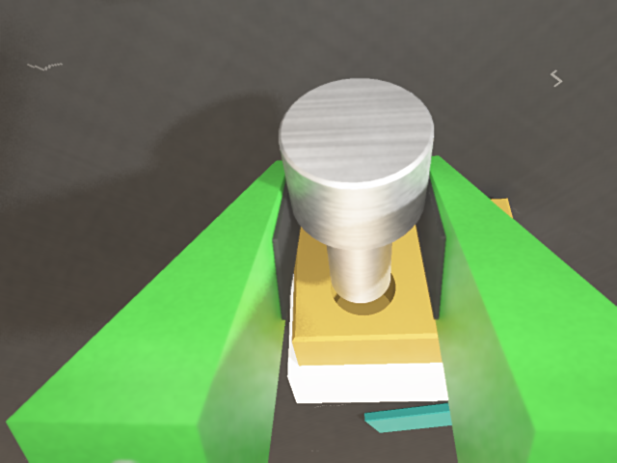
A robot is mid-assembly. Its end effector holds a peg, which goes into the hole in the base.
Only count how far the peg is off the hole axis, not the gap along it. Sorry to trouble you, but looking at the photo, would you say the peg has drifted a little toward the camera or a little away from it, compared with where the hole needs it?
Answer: toward
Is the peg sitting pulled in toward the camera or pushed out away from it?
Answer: Pulled in toward the camera, 3.8 mm.
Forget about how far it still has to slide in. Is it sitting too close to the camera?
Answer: Yes
